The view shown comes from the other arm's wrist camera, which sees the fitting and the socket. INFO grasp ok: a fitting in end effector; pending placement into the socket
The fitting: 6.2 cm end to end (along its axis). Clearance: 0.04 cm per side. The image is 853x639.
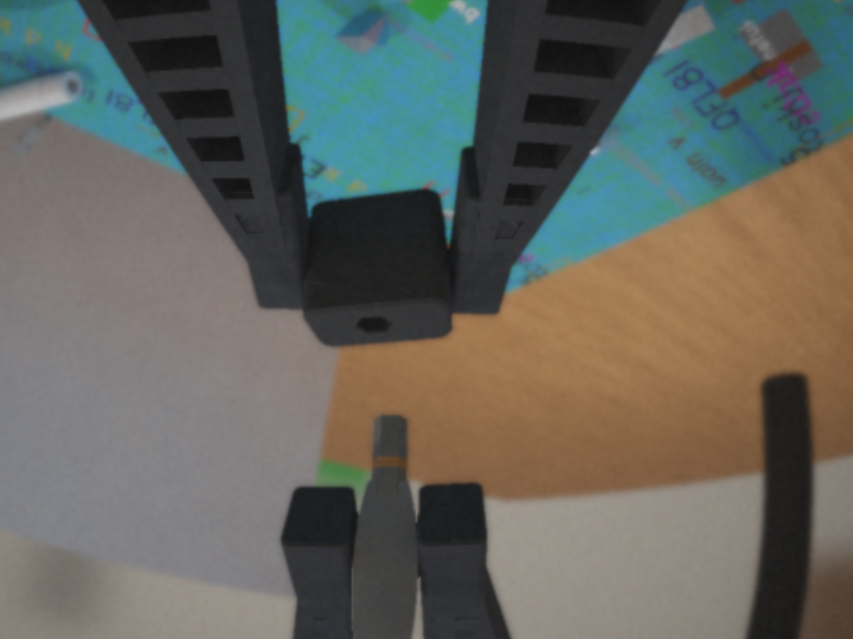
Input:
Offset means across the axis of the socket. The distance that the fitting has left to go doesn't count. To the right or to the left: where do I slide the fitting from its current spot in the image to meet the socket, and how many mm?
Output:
To the left, 3 mm
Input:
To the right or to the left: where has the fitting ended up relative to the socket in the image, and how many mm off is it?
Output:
To the right, 3 mm
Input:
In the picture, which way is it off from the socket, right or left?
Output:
right
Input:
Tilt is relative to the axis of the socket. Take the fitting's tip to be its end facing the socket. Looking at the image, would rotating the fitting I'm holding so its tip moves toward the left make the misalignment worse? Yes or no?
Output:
No
